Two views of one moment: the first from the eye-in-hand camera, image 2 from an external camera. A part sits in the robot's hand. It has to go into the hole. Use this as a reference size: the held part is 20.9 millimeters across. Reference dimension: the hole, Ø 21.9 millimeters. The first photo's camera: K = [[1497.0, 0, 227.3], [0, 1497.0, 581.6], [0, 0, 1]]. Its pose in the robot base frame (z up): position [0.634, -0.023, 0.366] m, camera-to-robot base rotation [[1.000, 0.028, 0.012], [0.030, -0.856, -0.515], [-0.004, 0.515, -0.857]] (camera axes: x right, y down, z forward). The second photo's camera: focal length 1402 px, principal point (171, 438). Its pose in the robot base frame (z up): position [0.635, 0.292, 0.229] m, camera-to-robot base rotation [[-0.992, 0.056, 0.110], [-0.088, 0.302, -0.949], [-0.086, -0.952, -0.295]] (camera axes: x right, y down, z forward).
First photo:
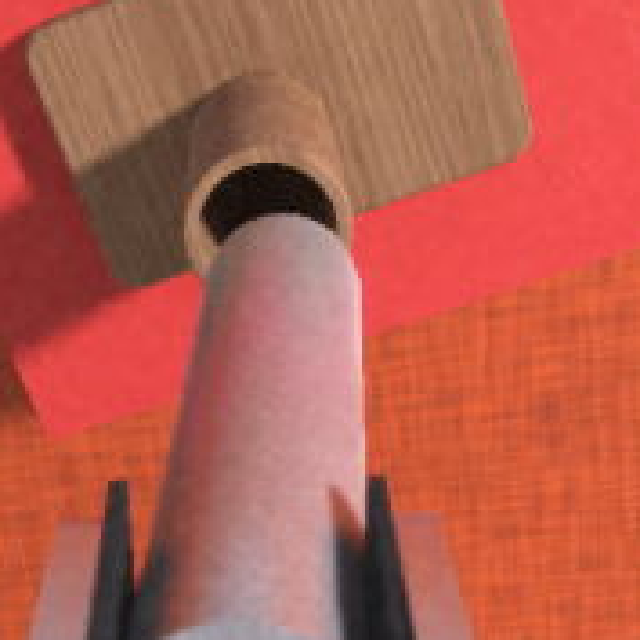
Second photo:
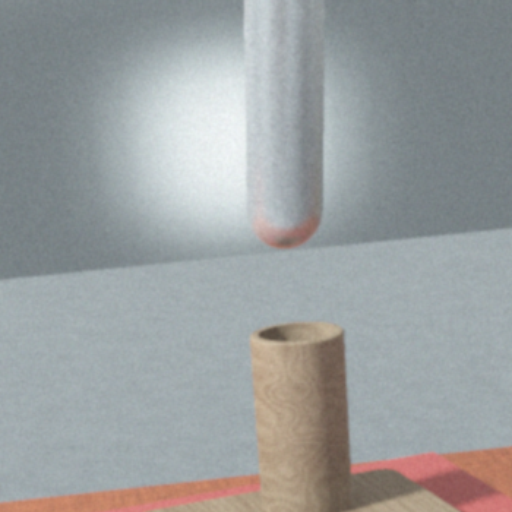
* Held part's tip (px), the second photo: (284, 247)

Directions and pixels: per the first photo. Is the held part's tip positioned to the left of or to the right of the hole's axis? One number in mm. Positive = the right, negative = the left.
2.1

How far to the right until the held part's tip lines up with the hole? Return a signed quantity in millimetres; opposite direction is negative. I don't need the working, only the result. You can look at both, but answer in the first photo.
-2.1
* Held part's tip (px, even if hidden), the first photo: (284, 268)
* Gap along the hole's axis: 24.7 mm
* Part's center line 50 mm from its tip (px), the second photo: (284, 59)
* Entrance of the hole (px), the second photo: (296, 332)
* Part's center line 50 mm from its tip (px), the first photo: (270, 418)
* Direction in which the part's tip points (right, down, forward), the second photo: [0.03, 0.95, 0.30]
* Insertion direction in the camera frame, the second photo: [0.09, 0.95, 0.30]
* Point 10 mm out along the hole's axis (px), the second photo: (294, 297)
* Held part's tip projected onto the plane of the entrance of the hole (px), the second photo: (290, 334)
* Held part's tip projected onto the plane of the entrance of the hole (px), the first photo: (280, 214)

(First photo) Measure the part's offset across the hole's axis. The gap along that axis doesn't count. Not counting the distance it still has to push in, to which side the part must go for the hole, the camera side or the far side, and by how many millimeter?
To the far side, 2.7 mm.
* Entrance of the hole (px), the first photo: (267, 232)
